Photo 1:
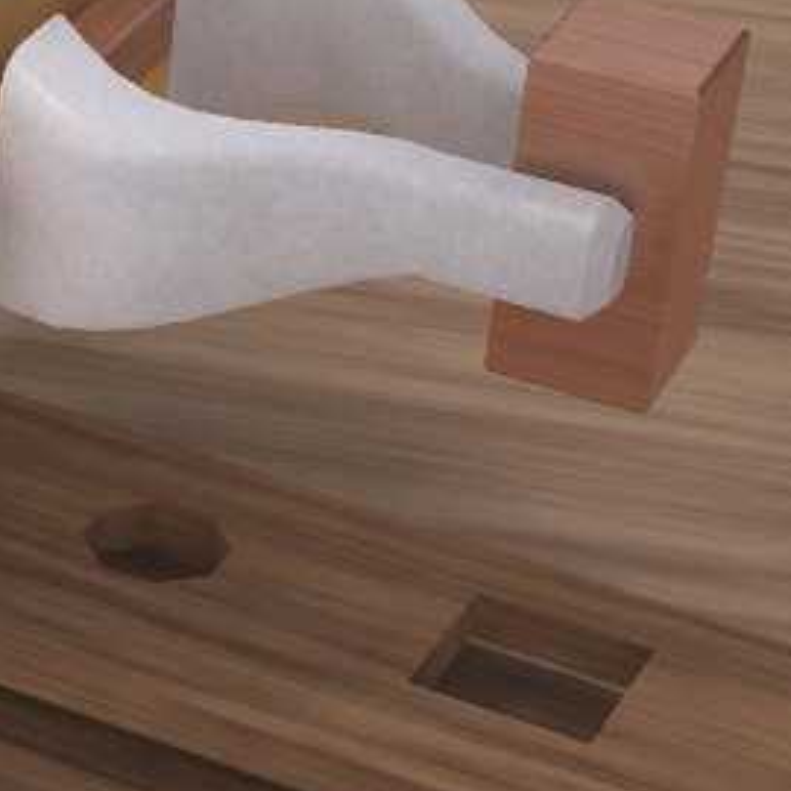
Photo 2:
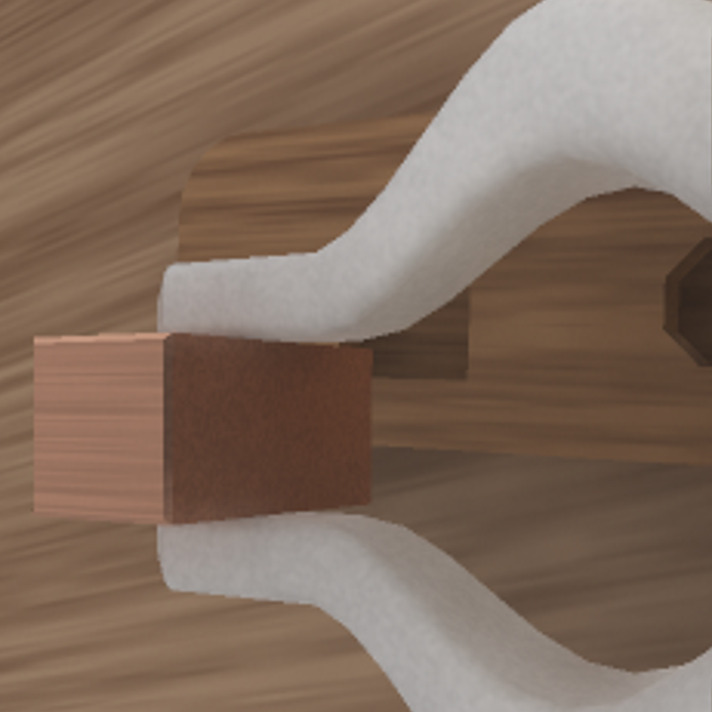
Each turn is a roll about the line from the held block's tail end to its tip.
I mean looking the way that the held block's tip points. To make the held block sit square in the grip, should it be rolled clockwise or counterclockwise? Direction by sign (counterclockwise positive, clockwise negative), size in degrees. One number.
0.0
